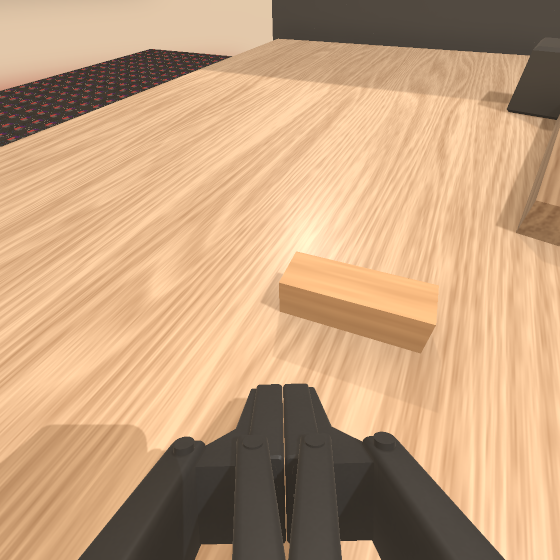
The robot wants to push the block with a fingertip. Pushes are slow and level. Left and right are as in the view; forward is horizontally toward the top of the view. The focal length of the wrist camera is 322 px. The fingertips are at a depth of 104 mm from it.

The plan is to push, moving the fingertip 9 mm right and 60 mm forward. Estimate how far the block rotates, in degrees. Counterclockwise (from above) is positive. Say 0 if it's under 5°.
-26

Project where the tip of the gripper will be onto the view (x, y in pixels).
(302, 281)

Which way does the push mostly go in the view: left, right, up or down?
up

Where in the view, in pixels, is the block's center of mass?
(354, 299)

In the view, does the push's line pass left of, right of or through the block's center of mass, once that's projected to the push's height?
Left of it

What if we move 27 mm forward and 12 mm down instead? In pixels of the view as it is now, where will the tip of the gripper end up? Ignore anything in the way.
(283, 360)

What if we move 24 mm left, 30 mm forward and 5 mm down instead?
(222, 345)

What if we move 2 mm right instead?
(289, 414)

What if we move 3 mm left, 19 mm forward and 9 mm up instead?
(274, 348)

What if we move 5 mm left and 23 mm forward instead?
(268, 351)
